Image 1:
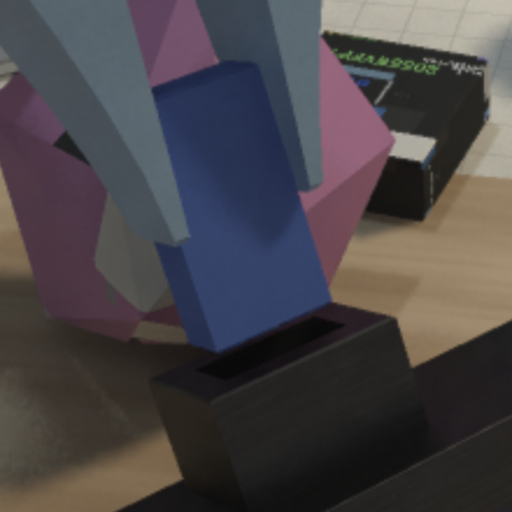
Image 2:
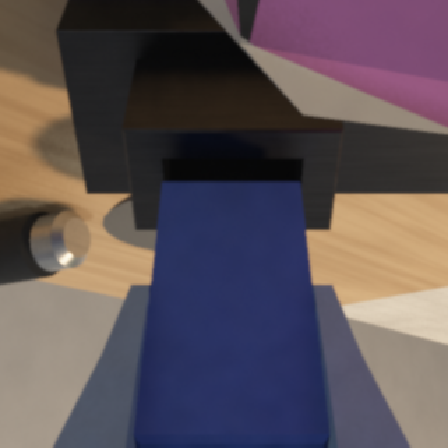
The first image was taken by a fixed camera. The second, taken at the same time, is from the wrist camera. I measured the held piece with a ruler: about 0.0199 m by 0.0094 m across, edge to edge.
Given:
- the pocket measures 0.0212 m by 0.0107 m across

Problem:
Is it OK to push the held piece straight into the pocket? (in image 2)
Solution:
Yes. It's lined up and straight, so push it straight in.
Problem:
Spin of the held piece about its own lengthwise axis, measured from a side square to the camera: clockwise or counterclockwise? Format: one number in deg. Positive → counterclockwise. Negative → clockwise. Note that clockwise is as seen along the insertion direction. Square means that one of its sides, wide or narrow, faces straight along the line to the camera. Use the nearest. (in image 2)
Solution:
0
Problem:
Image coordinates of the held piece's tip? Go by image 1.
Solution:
(262, 325)
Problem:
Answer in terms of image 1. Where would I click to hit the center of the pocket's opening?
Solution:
(271, 347)
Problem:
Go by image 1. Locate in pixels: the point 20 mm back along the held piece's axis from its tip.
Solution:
(220, 199)
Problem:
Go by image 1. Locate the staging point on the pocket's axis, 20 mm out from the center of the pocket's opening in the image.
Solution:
(229, 222)
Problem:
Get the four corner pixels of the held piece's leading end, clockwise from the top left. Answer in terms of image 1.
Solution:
(195, 345), (302, 298), (328, 305), (220, 353)
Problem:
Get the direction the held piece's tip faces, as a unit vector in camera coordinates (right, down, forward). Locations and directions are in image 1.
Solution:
[0.23, 0.90, 0.37]
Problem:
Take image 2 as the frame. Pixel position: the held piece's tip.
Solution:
(231, 201)
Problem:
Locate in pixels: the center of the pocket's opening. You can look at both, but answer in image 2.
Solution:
(232, 184)
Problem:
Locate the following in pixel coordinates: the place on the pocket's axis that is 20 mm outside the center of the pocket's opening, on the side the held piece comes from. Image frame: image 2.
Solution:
(233, 292)
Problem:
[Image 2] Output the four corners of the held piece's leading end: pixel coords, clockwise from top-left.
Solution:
(167, 182), (295, 182), (292, 220), (170, 220)
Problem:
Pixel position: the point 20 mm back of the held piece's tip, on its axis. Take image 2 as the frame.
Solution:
(231, 316)
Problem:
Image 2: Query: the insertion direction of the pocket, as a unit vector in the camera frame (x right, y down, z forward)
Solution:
[0.00, -0.62, 0.79]
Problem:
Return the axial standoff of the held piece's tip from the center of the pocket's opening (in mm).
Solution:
3.7 mm
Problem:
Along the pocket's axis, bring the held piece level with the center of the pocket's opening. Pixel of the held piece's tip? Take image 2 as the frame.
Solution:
(231, 184)
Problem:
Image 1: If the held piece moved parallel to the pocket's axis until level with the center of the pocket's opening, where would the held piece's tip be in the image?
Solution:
(269, 348)
